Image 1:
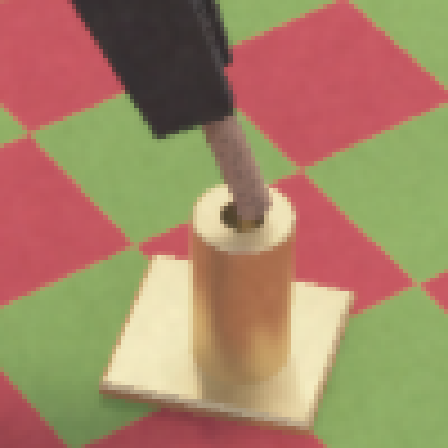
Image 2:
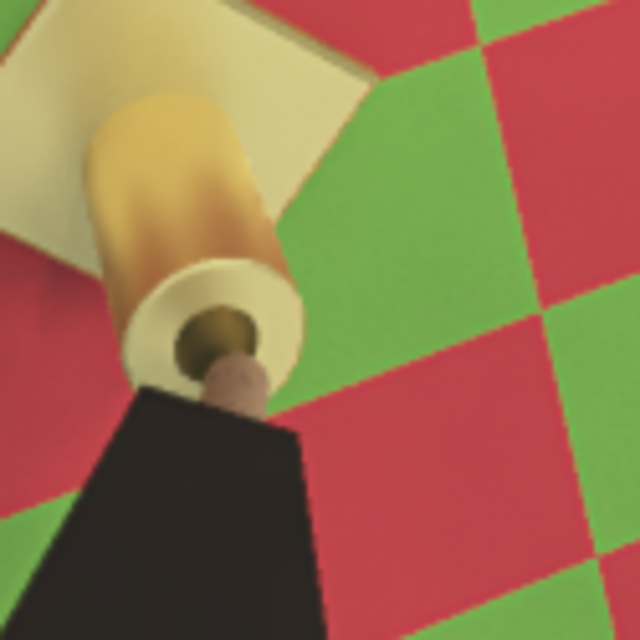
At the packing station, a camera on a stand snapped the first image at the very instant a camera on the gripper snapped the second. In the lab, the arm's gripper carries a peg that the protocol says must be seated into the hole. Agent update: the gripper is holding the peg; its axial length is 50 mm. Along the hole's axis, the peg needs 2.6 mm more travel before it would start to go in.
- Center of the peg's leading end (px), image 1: (256, 209)
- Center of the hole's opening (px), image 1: (243, 215)
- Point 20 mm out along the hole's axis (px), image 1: (244, 109)
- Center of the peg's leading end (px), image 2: (237, 384)
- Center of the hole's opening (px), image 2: (216, 344)
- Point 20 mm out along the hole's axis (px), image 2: (267, 514)
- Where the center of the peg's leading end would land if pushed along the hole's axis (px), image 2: (231, 364)
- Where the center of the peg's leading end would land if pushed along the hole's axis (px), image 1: (256, 222)
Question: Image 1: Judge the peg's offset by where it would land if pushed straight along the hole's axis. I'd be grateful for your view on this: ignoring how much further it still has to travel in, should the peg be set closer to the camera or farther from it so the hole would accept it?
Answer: farther
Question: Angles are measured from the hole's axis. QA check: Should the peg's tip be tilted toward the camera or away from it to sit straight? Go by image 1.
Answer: The tip should be tilted 5° away from the camera.
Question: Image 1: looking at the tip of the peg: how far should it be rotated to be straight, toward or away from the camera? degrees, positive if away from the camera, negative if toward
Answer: +5°
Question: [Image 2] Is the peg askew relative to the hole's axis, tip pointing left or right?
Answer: Right
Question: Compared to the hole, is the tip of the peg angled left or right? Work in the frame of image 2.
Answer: Right.
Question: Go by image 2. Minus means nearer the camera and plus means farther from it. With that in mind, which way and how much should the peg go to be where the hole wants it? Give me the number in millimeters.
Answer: -2 mm
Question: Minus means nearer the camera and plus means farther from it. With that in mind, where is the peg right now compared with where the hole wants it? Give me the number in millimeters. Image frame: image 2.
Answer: +2 mm
